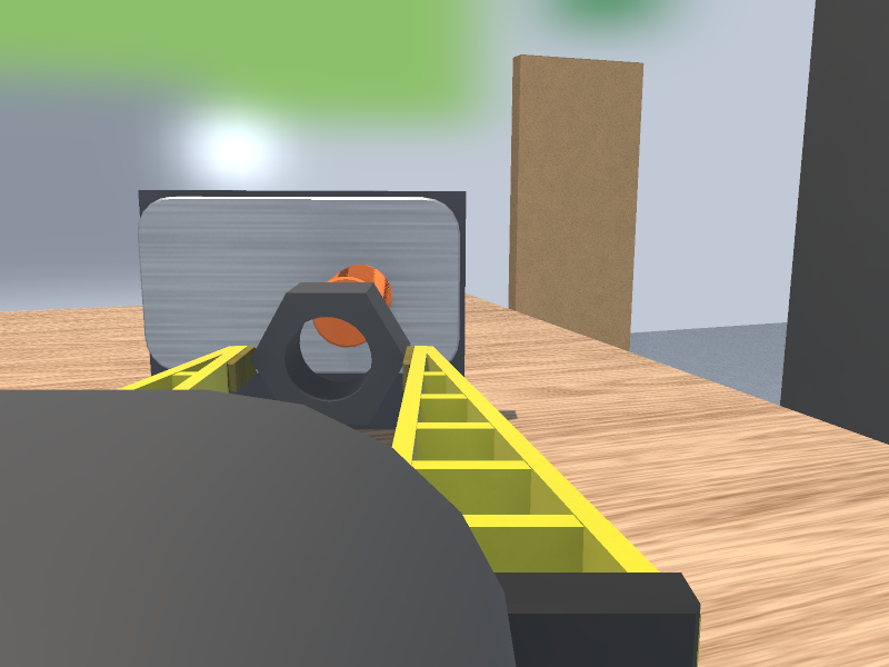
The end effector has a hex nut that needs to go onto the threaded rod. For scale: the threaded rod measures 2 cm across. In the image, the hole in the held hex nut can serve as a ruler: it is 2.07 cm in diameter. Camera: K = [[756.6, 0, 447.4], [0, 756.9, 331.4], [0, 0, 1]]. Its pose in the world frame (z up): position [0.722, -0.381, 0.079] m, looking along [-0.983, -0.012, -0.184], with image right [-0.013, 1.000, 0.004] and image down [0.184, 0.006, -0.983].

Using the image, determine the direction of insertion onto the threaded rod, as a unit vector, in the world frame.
[-1.00, -0.01, 0.00]

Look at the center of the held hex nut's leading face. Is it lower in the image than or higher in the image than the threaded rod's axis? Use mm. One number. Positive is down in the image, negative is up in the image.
6.6

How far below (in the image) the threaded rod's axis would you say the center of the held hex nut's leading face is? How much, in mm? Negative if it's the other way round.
6.6

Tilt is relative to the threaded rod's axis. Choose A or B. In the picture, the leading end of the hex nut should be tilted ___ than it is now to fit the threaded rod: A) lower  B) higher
A

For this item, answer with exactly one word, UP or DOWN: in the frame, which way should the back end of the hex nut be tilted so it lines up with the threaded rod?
UP

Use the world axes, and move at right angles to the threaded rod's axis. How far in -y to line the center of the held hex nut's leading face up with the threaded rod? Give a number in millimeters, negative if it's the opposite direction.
-0.8

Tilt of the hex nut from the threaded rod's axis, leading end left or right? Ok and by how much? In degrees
Right, 1 degree
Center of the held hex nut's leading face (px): (339, 343)
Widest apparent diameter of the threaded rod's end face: 68 px
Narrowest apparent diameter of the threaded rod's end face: 65 px
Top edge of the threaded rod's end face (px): (345, 279)
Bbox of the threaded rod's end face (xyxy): [313, 279, 380, 345]
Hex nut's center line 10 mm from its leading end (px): (333, 352)
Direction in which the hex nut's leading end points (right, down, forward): [0.02, -0.21, 0.98]

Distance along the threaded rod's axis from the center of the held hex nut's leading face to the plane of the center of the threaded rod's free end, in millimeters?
Hard to tell when looking along the axis: probably 0 to 15 mm. A look from the side would settle it.
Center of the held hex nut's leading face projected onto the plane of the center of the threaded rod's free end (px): (344, 336)
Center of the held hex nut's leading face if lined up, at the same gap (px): (341, 318)
